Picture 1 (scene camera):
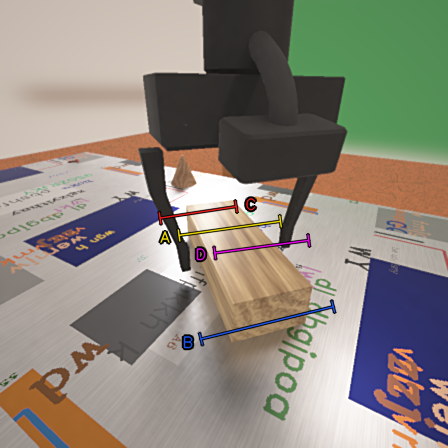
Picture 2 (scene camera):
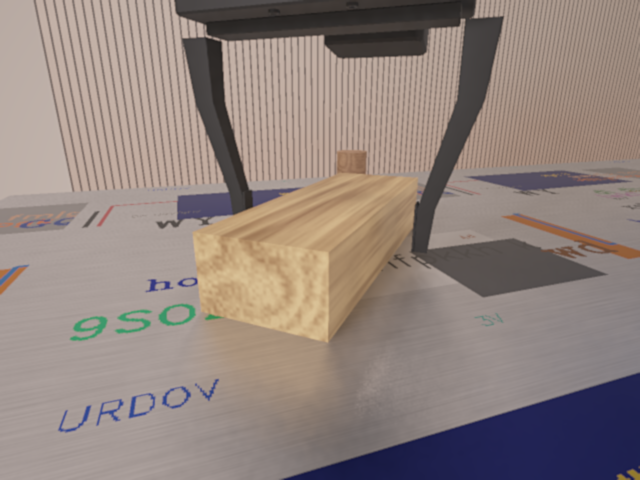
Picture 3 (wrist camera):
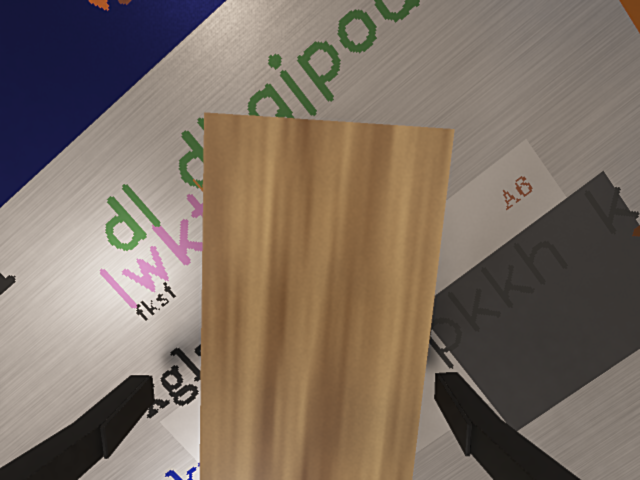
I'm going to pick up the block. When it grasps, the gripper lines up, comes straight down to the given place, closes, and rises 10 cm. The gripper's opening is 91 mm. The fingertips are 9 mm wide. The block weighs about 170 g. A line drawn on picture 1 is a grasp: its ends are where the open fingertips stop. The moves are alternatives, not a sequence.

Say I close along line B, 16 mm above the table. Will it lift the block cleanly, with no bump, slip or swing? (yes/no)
no

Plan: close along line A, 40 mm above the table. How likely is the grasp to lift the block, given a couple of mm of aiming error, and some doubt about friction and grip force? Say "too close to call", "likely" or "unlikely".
unlikely
